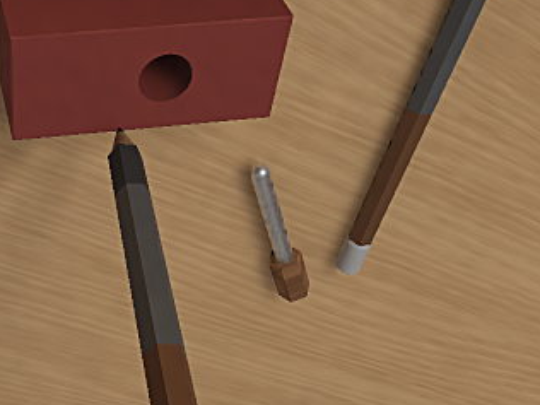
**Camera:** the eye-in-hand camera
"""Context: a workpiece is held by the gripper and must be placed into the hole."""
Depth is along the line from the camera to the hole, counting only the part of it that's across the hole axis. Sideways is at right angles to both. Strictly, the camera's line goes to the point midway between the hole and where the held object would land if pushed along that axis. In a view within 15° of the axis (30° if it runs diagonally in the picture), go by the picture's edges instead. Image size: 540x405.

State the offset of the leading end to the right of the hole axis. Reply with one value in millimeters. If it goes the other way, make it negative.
-12.9
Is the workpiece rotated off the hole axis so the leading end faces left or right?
right
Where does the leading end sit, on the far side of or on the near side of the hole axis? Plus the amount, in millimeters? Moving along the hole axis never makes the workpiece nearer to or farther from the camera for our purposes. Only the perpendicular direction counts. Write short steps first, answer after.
Leading end at [119, 128], hole at [165, 78]
Gap along the axis ≈ 0.2 mm
Pushed straight in, it lands at [119, 128]
Its miss has a component of 27.4 px to the far side
Scale that way ≈ 3.72 px/mm
Offset = 27.4 / 3.72 = 7.4 mm
Answer: far side, 7.4 mm
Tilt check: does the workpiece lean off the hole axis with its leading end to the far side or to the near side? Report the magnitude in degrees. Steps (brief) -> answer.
Leading end at [119, 128]
50 mm back along its center line: [150, 285]
If it were straight, that would be at [179, 298]
The difference has a component of 20.7 px to the near side
At about 3.65 px/mm, that's 20.7 / 3.65 = 5.7 mm
Its rear end leans asin(5.7 / 50) = 7° that way, so its leading end points to the far side
Answer: far side, 7°
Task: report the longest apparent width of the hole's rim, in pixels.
57 px
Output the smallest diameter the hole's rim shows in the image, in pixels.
44 px
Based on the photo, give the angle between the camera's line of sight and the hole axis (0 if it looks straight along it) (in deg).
38°
